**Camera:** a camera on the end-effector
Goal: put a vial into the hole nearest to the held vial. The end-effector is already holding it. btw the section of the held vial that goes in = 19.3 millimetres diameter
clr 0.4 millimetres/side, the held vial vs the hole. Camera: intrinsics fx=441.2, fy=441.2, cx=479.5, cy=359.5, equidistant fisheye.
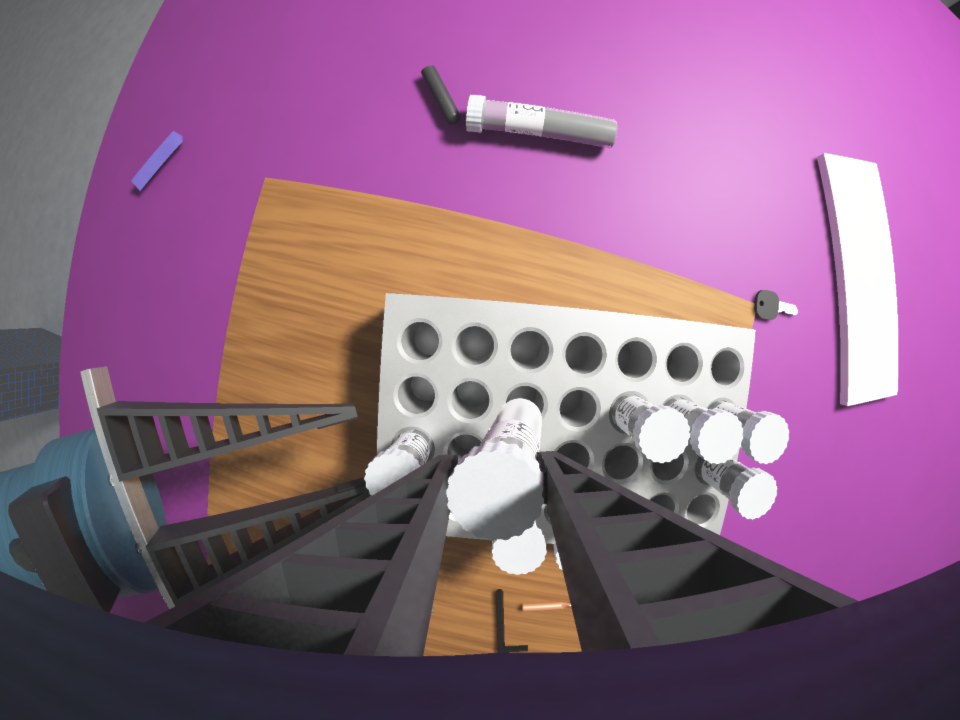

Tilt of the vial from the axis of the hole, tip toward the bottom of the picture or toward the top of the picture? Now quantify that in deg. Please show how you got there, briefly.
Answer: Tip at (520, 419)
50 mm back along its center line: (509, 450)
If it were straight, that would be at (529, 451)
The difference has a component of 0.6 px toward the top of the picture
At about 2.86 px/mm, that's 0.6 / 2.86 = 0.2 mm
Its back end leans asin(0.2 / 50) = 0° that way
Final answer: 0 deg
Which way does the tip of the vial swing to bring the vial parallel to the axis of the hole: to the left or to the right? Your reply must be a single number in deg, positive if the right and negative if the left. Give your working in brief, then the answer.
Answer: Tip at (520, 419)
50 mm back along its center line: (509, 450)
If it were straight, that would be at (529, 451)
The difference has a component of 19.0 px to the left
At about 2.99 px/mm, that's 19.0 / 2.99 = 6.4 mm
Its back end leans asin(6.4 / 50) = 7° that way, so its tip points to the right
Final answer: -7
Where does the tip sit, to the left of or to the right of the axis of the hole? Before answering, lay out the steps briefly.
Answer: Tip at (520, 419), hole at (525, 405)
Gap along the axis ≈ 32.9 mm
Pushed straight in, it lands at (516, 405)
Its miss has a component of 9.0 px to the left
Scale that way ≈ 1.93 px/mm
Offset = 9.0 / 1.93 = 4.7 mm
Final answer: Left
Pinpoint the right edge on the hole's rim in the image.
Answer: (544, 405)
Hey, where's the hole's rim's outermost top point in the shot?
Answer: (525, 386)
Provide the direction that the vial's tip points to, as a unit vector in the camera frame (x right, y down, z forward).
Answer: [0.16, -0.08, 0.98]
